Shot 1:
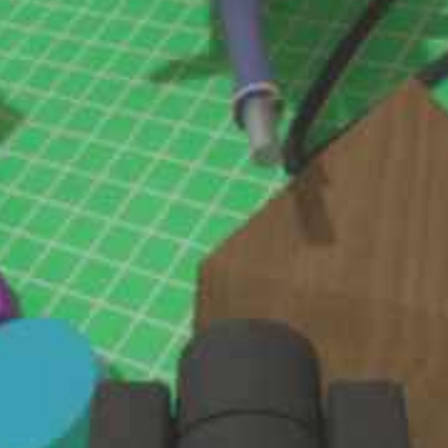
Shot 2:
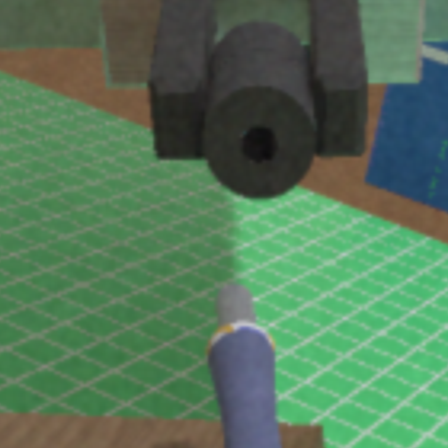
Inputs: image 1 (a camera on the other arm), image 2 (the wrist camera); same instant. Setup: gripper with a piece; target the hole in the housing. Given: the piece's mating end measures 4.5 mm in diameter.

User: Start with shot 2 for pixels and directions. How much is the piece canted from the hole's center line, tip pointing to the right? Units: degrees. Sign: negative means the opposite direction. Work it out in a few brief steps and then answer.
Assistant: Tip at (234, 300)
20 mm back along its center line: (246, 397)
If it were straight, that would be at (230, 399)
The difference has a component of 15.7 px to the right
At about 9.18 px/mm, that's 15.7 / 9.18 = 1.7 mm
Its rear end leans asin(1.7 / 20) = 5° that way, so its tip points to the left
Answer: -5

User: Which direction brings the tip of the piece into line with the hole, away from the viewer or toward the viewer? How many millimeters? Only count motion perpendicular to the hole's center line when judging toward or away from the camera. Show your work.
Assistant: Shot 2: tip at (234, 300), hole at (259, 144)
Shot 1: tip at (266, 156), hole at (248, 369)
Let g be the gap along the axis, d the offset away from shot 2's camera, and s the offset to the right in shot 2
s ≈ -2.8 mm
In shot 2 it looks 16.9 mm out along the axis: 0.41 g + 0.91 d + 0.02 s = 16.9
In shot 1 it looks 30.2 mm out along the axis: 0.74 g - 0.67 d - 0.04 s = 30.2
Solving: g = 40.9 mm, d = 0.2 mm
Answer: 0.2 mm toward

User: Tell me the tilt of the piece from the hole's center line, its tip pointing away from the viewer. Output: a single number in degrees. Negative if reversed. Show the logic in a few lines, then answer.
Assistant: If it were straight, the piece would be seen about 31° from end-on
It's seen about 30° from end-on
Its rear end leans 31 - 30 = 1° toward the viewer, so its tip points away from the viewer
Answer: +1

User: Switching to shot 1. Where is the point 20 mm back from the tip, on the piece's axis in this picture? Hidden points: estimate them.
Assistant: (253, 80)

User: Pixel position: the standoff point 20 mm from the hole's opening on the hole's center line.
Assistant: (247, 252)

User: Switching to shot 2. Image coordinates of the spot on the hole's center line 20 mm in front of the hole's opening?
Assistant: (258, 213)

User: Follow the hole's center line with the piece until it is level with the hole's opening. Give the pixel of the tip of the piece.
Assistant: (239, 146)

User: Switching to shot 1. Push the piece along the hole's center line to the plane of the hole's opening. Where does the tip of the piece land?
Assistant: (273, 370)

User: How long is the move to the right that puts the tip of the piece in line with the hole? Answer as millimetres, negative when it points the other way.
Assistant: -2.8

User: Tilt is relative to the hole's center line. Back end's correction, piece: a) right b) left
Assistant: a

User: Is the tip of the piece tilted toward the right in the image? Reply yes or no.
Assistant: yes
